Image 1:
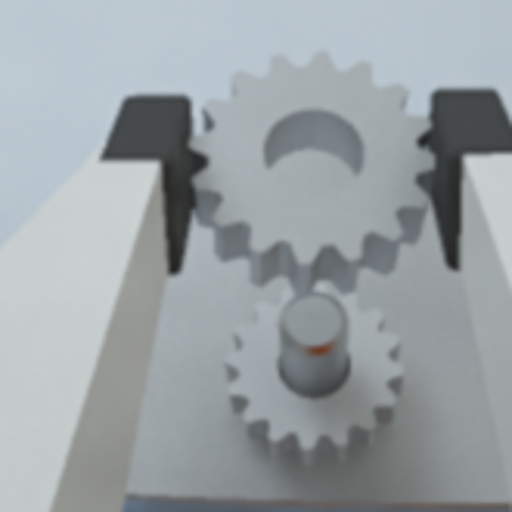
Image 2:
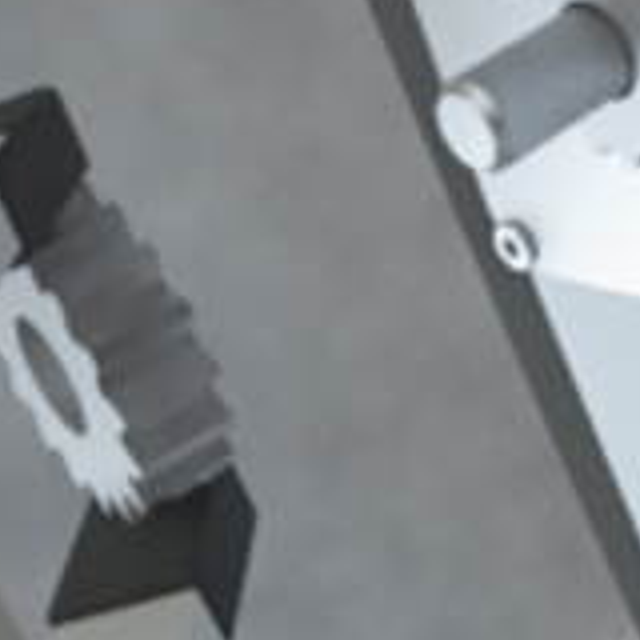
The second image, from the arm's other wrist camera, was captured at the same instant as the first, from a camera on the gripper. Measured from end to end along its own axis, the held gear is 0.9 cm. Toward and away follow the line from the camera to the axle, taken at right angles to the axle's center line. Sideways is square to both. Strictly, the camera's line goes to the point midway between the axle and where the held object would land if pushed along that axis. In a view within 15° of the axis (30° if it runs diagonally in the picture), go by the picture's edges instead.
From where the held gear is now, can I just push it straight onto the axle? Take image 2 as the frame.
Not yet. Swing the held gear's rear end 3° down in the image, pivoting on its leading end. Shift the held gear 1.0 mm closer to the camera. Then guide it straight on.
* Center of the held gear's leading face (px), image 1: (310, 191)
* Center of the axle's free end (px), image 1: (313, 320)
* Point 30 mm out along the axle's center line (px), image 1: (311, 227)
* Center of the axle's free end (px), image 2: (466, 131)
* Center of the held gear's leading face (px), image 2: (140, 327)
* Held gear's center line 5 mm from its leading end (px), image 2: (92, 353)
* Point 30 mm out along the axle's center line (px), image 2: (216, 286)
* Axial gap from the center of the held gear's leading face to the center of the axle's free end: 37.7 mm
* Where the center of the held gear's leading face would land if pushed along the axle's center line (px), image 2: (459, 131)
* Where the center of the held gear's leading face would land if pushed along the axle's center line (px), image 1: (313, 314)
